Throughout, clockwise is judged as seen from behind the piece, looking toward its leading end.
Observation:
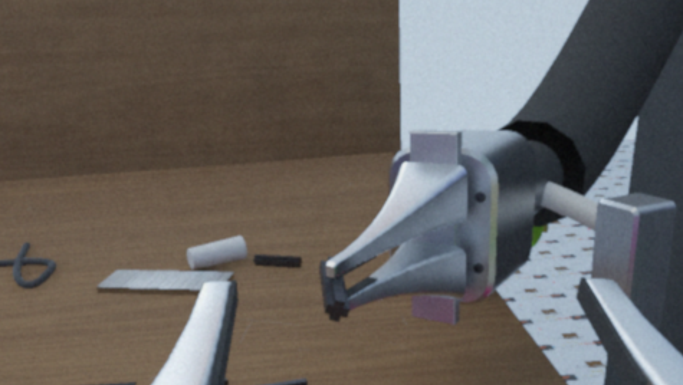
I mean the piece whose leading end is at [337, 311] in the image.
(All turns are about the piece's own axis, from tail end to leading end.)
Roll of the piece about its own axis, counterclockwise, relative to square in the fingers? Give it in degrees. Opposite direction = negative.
18.3
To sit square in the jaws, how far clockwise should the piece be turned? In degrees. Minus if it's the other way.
18.3
